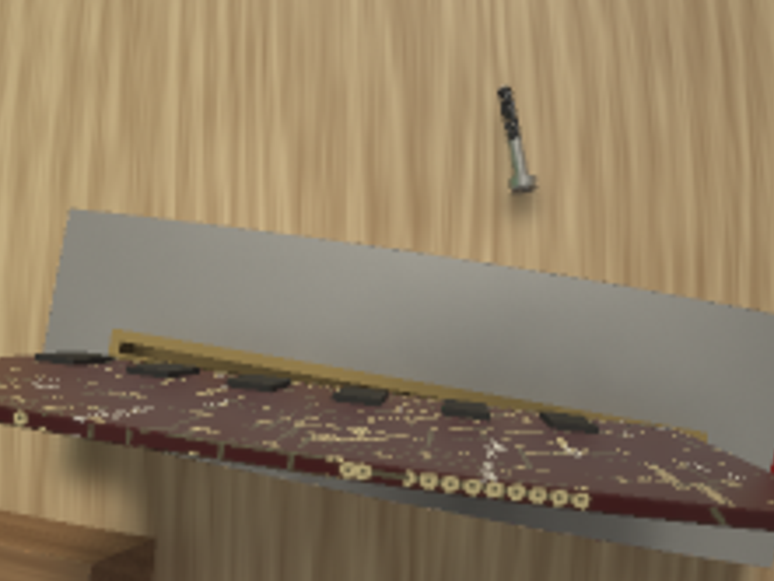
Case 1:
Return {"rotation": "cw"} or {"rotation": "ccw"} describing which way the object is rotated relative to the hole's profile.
{"rotation": "ccw"}

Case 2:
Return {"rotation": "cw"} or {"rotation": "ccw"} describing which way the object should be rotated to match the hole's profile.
{"rotation": "cw"}

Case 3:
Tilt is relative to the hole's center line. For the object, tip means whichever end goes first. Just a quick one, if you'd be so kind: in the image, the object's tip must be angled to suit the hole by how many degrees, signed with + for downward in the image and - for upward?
+5°

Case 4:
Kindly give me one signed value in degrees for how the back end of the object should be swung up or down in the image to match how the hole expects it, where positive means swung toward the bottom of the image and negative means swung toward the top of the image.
-5°

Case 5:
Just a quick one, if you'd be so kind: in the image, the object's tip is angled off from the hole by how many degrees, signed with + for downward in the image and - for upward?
-5°

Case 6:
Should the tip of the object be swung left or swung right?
It should be swung right.

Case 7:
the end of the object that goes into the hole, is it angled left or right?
left

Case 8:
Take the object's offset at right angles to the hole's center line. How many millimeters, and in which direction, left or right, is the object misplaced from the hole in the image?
4 mm, left

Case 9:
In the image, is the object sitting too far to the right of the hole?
No

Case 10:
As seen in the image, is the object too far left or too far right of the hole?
Too far left
